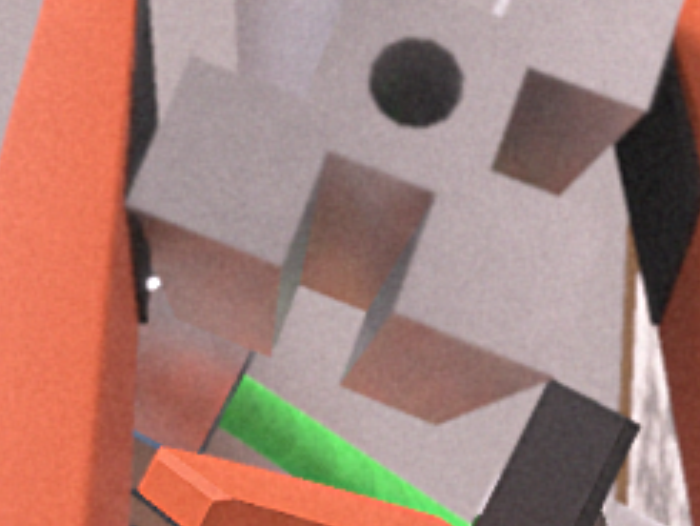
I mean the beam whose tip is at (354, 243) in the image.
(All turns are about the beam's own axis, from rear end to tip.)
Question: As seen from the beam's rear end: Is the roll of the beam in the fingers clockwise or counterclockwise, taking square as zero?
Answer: Clockwise

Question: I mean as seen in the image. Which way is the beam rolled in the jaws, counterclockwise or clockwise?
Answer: Clockwise
